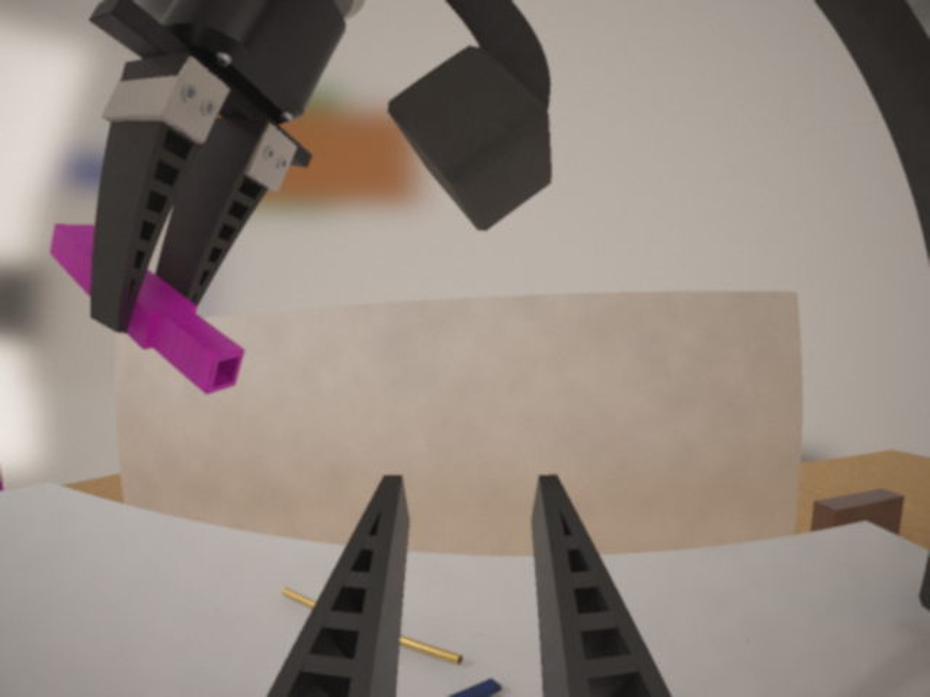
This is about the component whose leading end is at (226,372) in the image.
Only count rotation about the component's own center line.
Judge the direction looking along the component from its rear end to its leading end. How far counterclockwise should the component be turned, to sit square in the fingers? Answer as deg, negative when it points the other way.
13.1

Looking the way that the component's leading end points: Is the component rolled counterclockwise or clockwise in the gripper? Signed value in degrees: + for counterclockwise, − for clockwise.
-13.1
